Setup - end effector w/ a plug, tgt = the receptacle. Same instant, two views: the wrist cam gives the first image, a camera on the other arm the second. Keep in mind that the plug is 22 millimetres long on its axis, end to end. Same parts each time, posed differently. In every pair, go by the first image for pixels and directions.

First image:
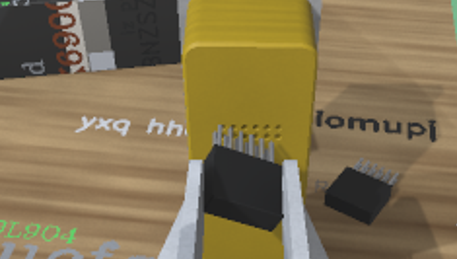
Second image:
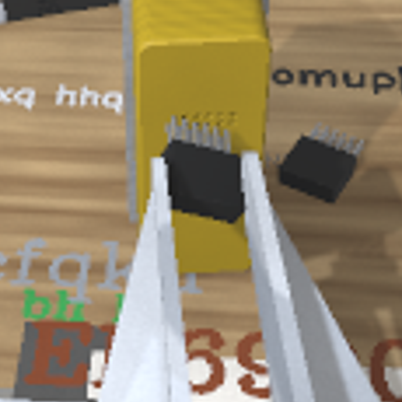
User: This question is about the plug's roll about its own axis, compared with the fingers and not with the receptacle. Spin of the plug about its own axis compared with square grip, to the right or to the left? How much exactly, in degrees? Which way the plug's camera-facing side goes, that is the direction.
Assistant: 24.8° right
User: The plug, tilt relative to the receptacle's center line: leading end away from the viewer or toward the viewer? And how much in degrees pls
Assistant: 5.7° toward
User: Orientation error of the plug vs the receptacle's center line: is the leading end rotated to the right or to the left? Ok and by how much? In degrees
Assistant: 0.1° right

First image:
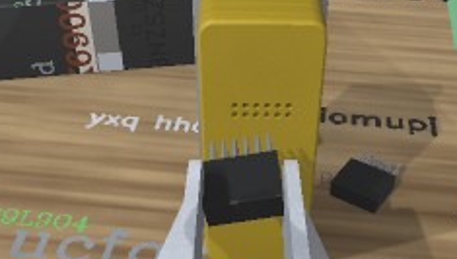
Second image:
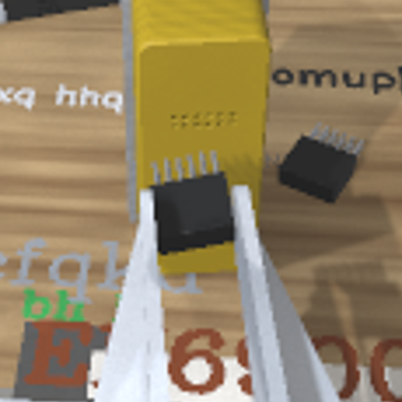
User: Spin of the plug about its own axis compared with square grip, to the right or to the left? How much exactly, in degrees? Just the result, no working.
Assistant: 10.4° left
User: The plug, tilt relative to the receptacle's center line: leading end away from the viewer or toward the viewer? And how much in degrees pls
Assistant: 0.9° toward
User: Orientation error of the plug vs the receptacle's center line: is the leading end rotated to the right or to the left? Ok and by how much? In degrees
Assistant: 1.3° left

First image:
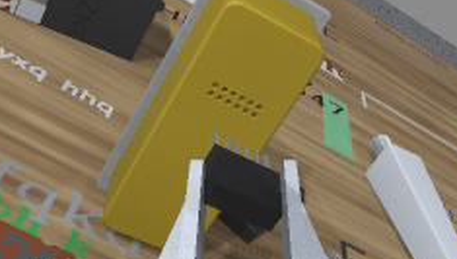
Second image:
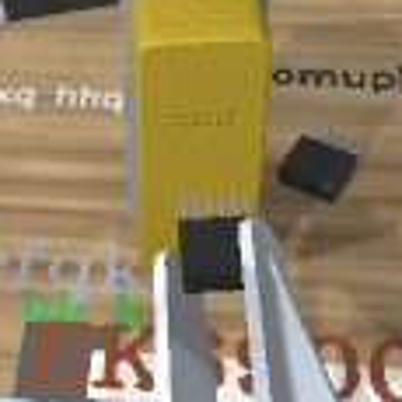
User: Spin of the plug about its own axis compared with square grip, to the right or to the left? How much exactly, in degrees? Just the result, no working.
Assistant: 30.0° right
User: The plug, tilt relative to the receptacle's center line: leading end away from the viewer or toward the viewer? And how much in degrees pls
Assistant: 0.2° toward
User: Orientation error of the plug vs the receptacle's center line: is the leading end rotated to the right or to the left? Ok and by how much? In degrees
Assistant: 0.4° left

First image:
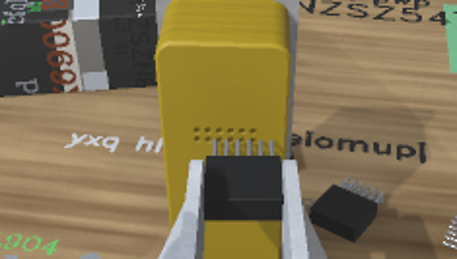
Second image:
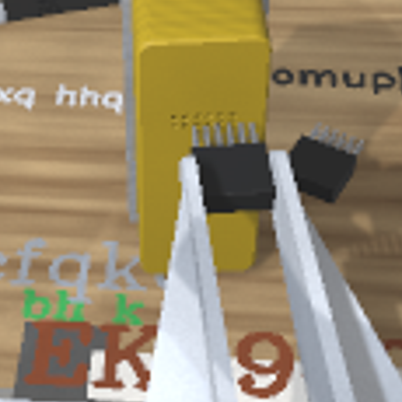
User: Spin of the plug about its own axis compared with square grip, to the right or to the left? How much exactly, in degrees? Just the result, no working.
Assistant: 0.0°
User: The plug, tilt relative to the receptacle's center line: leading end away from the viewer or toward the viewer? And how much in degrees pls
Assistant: 0.2° away
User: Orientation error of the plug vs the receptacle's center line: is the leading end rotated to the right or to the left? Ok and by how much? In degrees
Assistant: 1.6° left

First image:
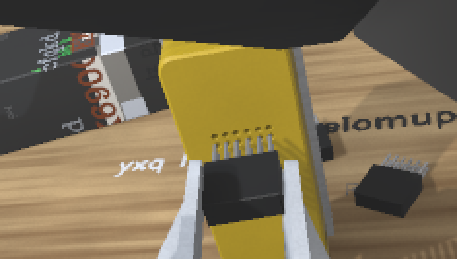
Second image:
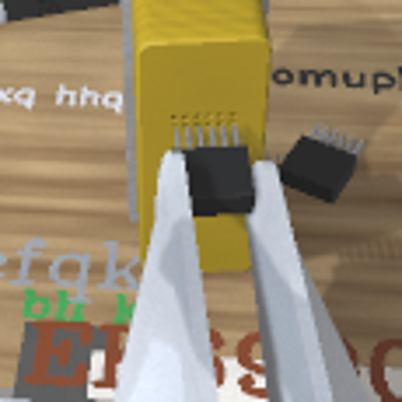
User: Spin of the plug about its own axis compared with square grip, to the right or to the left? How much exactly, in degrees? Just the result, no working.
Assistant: 12.3° left
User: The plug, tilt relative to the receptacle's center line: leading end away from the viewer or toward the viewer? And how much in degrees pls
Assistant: 0.0°
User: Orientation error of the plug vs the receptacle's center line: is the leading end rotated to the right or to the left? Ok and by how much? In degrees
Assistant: 0.1° left

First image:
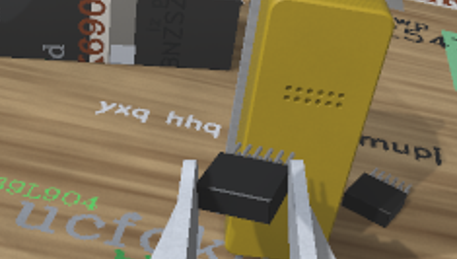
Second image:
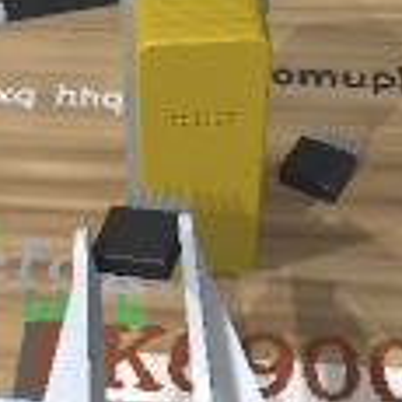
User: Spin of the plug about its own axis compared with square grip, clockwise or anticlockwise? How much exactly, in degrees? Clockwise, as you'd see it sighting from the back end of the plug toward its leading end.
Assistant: 0.8° clockwise
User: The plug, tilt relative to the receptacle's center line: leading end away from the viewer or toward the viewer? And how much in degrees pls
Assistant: 7.3° away
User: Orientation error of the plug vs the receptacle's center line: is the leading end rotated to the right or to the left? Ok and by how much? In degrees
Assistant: 19.1° right
